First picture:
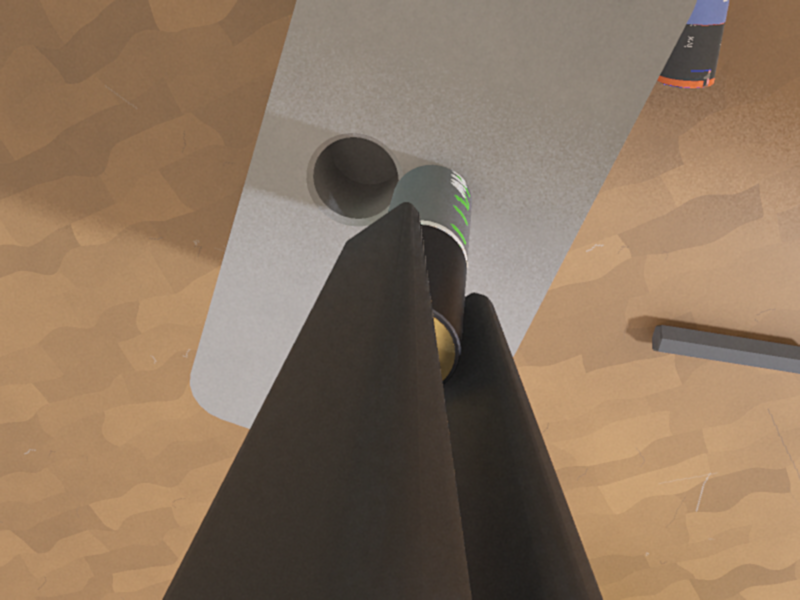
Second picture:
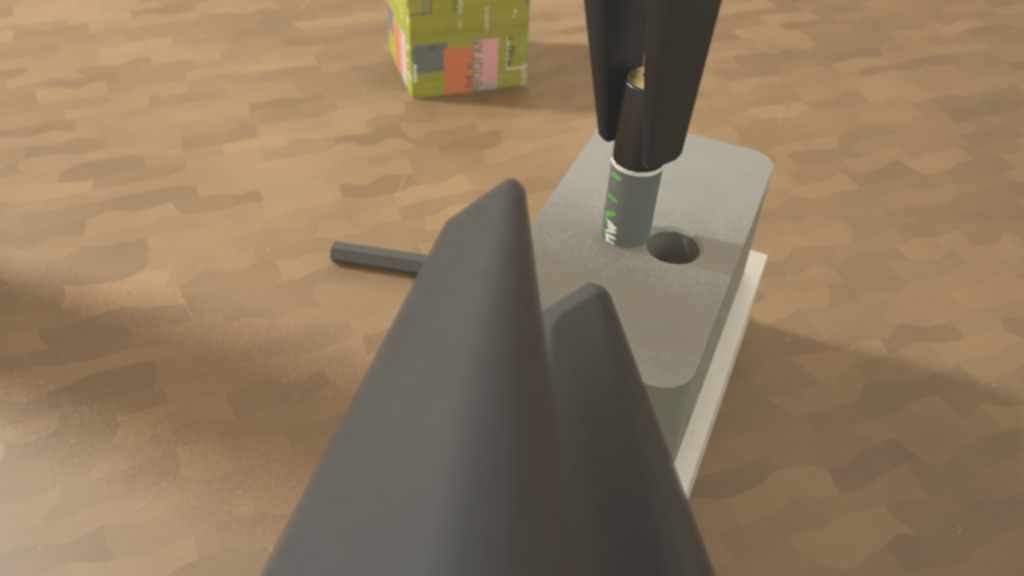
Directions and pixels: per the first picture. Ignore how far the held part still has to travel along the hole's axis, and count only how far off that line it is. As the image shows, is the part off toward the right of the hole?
Yes
